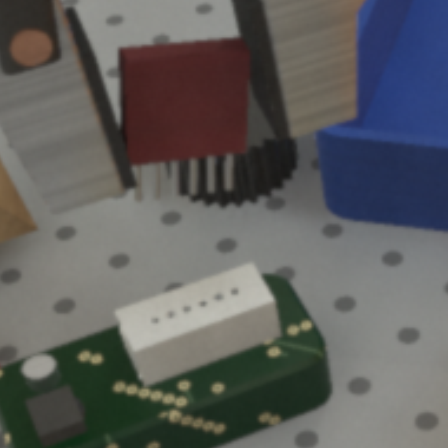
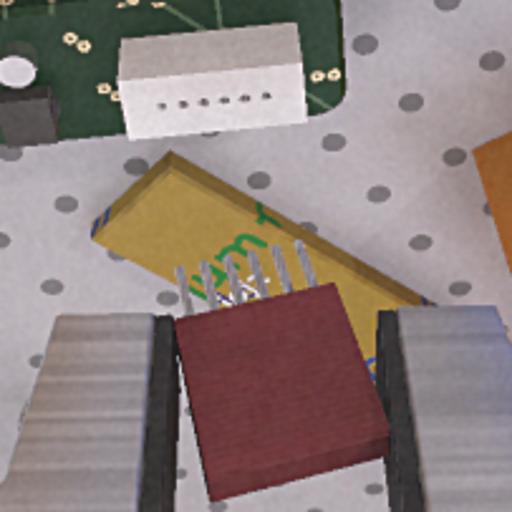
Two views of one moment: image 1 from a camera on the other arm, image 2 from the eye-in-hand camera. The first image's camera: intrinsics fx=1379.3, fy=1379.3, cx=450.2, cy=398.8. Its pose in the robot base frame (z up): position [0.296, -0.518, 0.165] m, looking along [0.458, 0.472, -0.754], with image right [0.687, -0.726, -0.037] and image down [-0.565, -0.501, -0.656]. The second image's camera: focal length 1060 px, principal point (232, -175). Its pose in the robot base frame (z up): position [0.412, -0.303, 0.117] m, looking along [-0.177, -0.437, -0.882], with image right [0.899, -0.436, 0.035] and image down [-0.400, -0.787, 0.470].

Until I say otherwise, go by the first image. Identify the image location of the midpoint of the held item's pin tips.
(184, 194)
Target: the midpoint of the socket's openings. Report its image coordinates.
(194, 305)
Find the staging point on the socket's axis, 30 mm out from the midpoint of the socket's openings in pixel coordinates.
(155, 147)
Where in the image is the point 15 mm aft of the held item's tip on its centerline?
(184, 100)
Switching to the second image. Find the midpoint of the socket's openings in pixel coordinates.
(213, 102)
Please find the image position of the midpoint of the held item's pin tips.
(239, 256)
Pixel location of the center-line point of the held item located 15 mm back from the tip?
(277, 386)
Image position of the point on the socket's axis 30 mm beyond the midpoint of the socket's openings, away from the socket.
(219, 319)
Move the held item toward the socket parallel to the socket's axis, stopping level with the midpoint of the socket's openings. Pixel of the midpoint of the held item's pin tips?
(232, 107)
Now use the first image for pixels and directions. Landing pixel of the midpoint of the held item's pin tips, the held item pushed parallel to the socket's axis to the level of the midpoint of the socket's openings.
(210, 305)
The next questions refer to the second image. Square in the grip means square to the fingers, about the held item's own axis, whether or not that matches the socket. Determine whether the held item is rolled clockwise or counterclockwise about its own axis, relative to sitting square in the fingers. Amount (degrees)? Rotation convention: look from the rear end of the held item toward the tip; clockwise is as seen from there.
0.1 degrees counterclockwise
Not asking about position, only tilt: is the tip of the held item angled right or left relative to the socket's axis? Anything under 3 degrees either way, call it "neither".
left
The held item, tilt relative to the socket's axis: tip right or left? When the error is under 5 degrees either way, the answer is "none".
left
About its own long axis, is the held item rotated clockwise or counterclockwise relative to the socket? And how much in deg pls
3.2 degrees clockwise
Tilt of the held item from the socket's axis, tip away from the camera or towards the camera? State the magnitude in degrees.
0.8 degrees away
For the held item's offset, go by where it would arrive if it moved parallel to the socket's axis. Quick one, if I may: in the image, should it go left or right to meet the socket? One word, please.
left
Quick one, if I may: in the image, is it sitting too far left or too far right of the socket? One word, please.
right
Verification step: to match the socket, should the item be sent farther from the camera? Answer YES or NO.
NO
